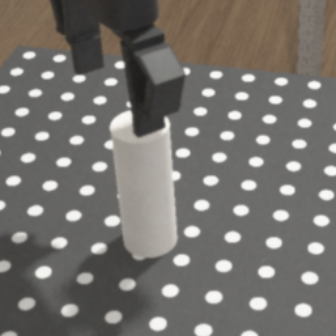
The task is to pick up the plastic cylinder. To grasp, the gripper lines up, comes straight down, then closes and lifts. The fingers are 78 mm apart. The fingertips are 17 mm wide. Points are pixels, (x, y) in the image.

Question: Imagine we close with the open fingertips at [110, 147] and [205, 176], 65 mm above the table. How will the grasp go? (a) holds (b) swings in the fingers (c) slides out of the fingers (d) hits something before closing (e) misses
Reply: a
